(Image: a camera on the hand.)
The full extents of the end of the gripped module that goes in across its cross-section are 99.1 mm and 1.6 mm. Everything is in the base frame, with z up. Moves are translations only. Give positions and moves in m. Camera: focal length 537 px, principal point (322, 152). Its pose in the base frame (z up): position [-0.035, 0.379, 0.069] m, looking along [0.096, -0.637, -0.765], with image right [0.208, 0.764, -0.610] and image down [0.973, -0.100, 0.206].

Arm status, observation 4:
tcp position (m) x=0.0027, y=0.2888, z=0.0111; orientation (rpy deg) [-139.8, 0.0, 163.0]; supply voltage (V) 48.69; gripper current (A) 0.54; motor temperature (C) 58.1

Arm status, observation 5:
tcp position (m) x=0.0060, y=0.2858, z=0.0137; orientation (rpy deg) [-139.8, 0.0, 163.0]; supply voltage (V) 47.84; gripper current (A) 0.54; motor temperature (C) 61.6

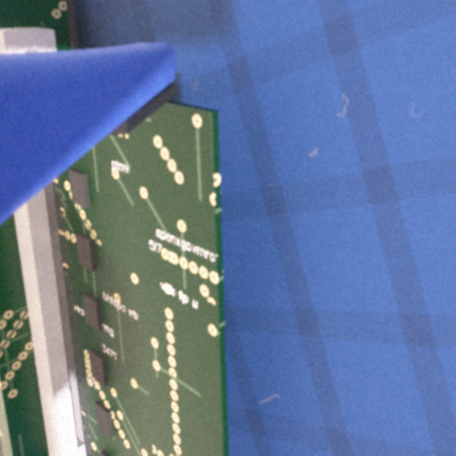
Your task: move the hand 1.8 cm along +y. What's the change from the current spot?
x=0.0000, y=0.0180, z=0.0000

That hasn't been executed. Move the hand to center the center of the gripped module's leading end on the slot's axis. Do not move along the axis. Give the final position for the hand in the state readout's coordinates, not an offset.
x=0.0015, y=0.2872, z=0.0142
